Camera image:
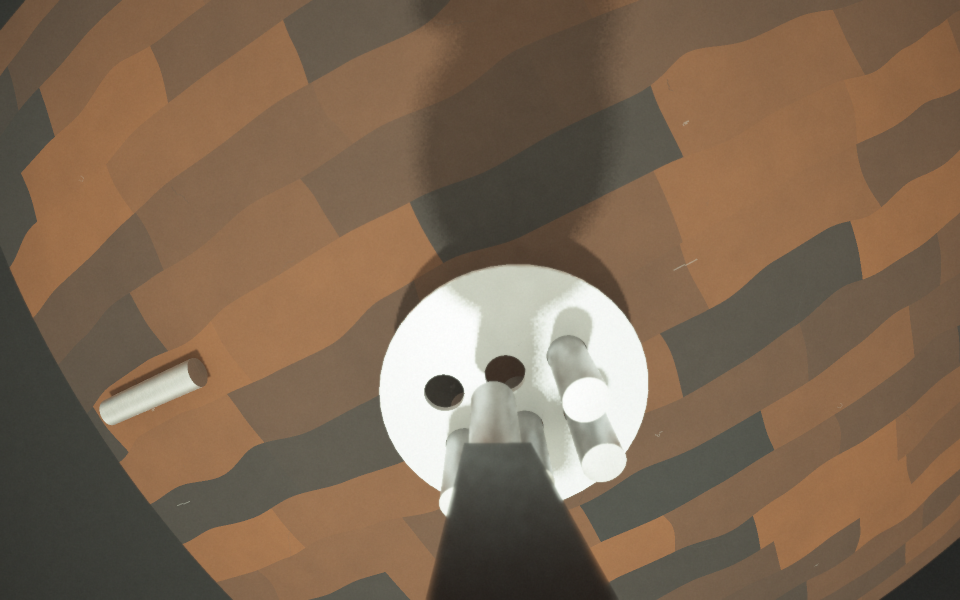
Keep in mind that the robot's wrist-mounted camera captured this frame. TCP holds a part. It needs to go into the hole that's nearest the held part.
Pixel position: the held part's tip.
(493, 401)
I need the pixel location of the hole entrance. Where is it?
(505, 374)
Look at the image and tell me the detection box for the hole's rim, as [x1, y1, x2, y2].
[484, 355, 525, 393]
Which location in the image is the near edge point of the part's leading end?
(491, 381)
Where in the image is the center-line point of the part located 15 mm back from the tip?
(494, 422)
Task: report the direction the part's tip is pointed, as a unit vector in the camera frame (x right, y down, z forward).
[0.00, -0.24, 0.97]
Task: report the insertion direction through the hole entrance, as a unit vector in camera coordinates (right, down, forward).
[0.00, -0.24, 0.97]
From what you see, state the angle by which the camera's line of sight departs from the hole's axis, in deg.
23
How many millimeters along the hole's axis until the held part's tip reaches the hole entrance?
23.6 mm
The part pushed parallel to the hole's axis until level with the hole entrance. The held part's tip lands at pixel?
(491, 374)
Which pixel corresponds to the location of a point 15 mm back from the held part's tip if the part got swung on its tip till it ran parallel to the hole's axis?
(494, 422)
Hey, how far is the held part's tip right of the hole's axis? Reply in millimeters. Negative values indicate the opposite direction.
-5.0
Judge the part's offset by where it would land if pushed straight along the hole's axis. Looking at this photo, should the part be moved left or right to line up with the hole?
It should be moved right.
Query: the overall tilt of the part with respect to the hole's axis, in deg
0
